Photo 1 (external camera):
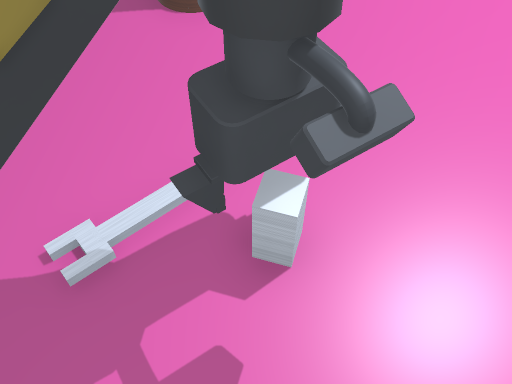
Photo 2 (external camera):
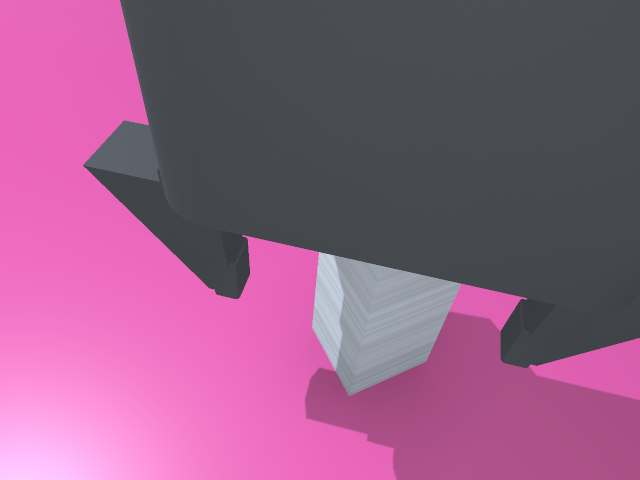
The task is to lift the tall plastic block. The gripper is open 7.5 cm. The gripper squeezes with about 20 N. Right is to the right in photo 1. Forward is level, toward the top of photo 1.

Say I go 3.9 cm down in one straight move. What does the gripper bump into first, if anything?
The tall plastic block
